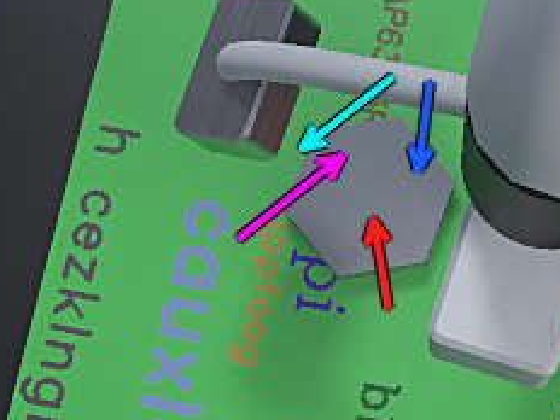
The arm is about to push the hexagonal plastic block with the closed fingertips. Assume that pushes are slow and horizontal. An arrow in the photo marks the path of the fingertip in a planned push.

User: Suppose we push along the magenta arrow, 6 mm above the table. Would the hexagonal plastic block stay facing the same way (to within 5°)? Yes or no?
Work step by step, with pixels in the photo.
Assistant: The push goes from [240, 237] to [341, 157].
In the photo, it goes mostly right.
The center of mass is at [370, 198].
The push's line passes above the center of mass.
Pushing right, above the center of mass, turns it clockwise.
Answer: No
